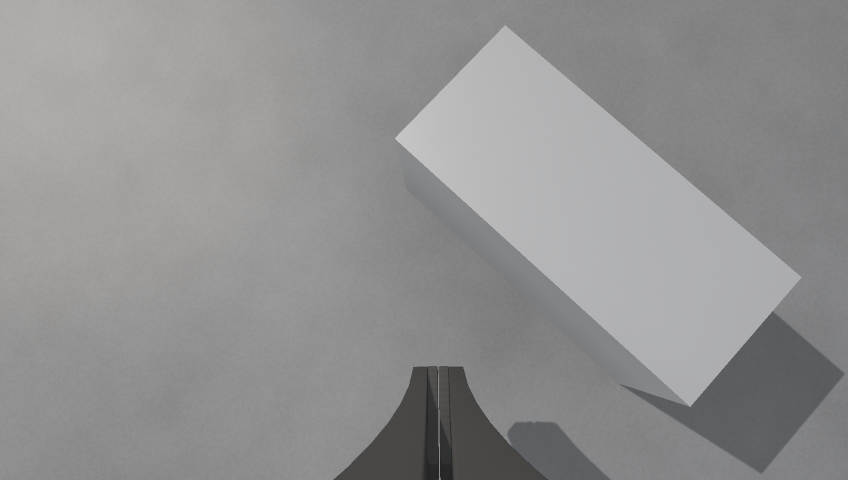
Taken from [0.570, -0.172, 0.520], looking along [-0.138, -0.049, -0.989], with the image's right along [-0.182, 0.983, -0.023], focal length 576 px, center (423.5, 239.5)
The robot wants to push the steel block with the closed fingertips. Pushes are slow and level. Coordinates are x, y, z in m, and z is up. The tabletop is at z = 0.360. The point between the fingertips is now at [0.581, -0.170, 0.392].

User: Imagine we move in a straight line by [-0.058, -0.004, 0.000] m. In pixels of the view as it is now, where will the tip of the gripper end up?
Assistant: [464, 117]

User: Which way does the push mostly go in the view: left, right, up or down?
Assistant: up

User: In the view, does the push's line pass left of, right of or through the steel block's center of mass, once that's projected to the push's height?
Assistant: Left of it

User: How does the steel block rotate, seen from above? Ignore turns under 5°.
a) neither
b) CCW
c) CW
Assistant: c

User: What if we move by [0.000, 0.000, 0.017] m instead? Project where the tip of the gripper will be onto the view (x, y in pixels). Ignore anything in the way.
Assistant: [439, 381]

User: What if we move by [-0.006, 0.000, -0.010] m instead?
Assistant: [442, 345]

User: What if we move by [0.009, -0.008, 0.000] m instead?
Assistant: [393, 409]

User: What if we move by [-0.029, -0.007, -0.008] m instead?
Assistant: [433, 241]
